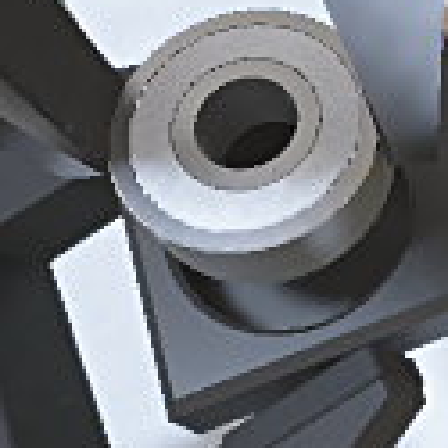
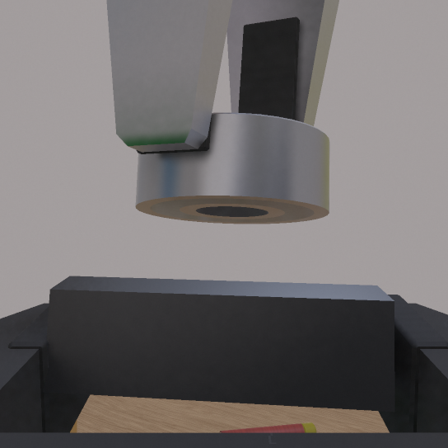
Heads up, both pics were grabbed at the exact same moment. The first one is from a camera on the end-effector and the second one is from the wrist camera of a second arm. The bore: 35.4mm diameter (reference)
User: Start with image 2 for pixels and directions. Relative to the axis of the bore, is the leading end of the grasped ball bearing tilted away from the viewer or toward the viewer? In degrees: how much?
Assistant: toward, 1°
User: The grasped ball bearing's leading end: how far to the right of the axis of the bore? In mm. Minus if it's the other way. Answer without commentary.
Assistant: -2.0
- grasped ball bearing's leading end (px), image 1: [270, 163]
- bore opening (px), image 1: [290, 209]
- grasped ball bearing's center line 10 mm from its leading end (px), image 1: [252, 132]
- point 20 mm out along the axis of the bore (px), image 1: [255, 156]
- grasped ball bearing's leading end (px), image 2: [232, 211]
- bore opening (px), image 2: [241, 282]
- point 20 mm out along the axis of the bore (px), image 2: [244, 170]
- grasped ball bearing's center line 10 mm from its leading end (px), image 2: [233, 157]
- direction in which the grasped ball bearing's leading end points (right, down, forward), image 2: [-0.03, 0.99, -0.14]
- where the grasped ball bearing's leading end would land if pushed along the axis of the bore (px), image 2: [229, 282]
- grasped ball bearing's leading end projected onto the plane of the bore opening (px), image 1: [291, 196]
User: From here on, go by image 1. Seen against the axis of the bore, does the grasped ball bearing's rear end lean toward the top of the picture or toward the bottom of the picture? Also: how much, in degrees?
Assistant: up, 1°
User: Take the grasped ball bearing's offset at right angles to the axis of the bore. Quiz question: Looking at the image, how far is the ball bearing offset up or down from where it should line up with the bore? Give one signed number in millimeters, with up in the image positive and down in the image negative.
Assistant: +2.2 mm
